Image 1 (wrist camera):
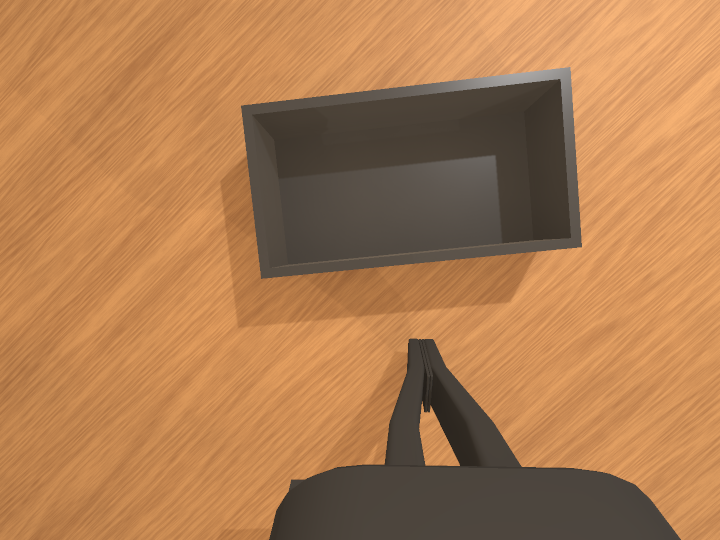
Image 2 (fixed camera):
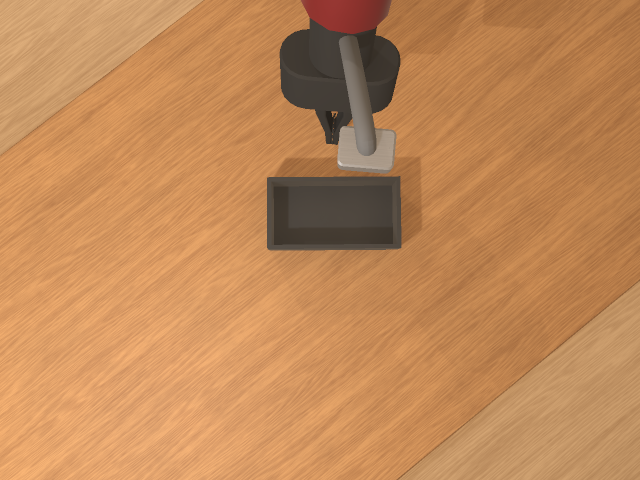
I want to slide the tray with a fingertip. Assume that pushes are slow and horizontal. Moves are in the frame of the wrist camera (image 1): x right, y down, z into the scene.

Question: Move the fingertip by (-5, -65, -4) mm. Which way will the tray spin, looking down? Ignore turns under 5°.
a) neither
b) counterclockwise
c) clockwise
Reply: a

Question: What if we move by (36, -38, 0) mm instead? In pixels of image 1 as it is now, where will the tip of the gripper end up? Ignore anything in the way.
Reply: (493, 277)
